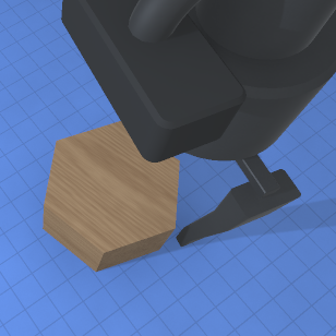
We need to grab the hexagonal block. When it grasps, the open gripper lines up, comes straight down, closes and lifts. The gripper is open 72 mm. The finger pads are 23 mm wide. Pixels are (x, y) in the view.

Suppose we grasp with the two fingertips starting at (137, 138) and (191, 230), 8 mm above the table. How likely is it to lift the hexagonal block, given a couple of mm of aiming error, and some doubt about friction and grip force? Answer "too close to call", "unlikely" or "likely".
unlikely
